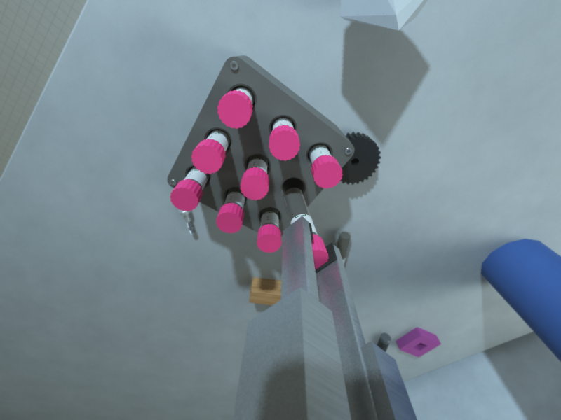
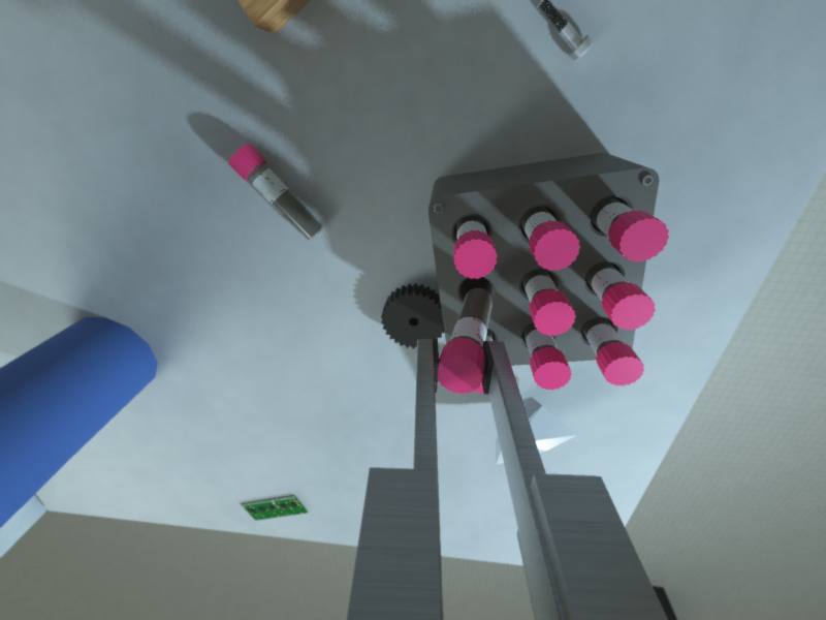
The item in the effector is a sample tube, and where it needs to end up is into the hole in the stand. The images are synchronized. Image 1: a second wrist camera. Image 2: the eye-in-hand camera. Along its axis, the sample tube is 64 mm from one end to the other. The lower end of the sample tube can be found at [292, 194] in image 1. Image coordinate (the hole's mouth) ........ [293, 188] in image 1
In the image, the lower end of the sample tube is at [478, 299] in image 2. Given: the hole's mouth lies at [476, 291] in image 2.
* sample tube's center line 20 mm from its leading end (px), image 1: [297, 211]
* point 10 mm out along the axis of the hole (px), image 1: [293, 194]
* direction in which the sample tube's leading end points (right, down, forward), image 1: [-0.15, -0.64, 0.76]
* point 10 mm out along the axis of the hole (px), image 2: [477, 299]
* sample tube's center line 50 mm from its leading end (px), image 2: [464, 354]
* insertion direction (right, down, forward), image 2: [0.09, -0.49, 0.86]
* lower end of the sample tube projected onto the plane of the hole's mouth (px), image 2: [477, 290]
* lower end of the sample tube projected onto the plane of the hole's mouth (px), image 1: [291, 188]

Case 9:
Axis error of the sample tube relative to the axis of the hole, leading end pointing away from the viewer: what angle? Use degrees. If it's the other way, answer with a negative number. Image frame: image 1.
-9

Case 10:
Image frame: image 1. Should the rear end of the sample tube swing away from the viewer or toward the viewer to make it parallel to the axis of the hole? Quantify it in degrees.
toward, 9°

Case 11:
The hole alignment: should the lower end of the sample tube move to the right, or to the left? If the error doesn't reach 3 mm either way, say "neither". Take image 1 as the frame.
neither

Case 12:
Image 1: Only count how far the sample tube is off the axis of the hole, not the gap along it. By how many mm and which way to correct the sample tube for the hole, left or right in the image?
1 mm right

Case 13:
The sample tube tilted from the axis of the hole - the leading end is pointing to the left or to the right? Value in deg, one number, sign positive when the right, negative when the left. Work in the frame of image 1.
-6

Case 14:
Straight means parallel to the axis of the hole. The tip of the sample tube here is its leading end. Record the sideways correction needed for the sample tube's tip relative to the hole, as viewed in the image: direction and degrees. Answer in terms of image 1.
Right, 6°

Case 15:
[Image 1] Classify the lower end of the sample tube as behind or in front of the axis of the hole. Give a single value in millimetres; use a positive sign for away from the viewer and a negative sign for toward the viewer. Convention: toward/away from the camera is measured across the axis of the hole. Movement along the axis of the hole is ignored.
0
